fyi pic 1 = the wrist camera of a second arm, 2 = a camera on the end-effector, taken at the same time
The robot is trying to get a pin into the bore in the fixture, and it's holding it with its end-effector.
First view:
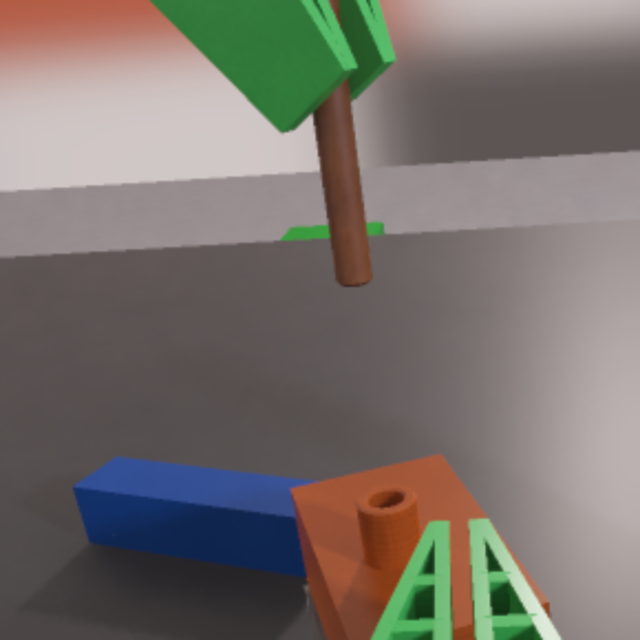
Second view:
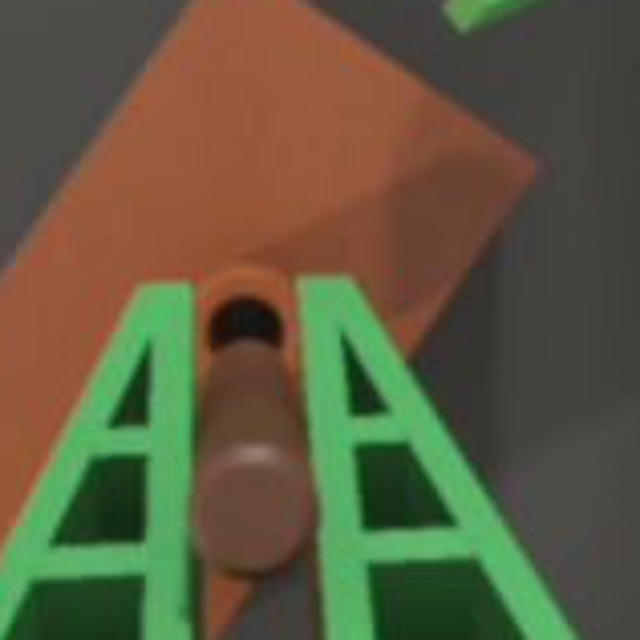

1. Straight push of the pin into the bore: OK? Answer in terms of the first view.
Yes. It's lined up and straight, so guide it straight in.
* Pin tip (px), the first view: (355, 282)
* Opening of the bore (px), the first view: (385, 497)
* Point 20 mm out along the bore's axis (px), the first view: (371, 395)
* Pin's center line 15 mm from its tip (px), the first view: (342, 189)
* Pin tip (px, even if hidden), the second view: (247, 383)
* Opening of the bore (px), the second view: (246, 335)
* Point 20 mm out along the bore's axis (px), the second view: (247, 355)
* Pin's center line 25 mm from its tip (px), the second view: (249, 421)
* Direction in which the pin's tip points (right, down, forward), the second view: [-0.05, 0.03, 1.00]
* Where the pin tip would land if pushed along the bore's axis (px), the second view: (245, 337)
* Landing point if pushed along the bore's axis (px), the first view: (385, 497)
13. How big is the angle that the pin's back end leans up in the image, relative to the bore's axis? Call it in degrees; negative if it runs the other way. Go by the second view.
0
